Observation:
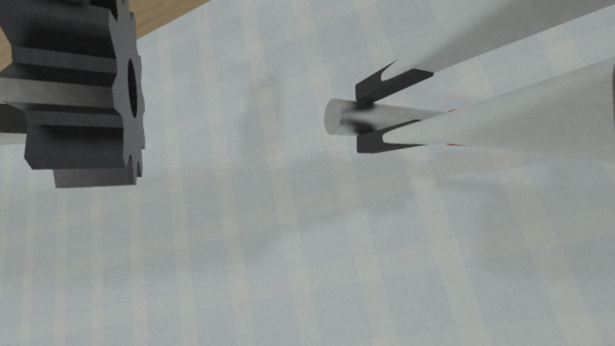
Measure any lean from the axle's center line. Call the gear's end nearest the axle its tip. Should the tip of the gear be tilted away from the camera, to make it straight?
No
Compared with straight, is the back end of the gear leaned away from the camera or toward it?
Toward the camera
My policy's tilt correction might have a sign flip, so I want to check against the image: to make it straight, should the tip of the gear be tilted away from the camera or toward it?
The tip should be tilted toward the camera.
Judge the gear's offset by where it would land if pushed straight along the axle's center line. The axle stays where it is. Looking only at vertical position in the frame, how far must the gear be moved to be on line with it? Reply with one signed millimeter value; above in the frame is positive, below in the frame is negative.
-2 mm
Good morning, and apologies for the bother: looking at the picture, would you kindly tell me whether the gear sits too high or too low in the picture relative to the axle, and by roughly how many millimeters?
Too high, by 2 mm
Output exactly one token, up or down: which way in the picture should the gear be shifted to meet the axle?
down
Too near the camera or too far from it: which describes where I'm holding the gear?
Too near the camera.
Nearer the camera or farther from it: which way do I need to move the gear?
Farther from it.
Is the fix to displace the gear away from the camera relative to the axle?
Yes
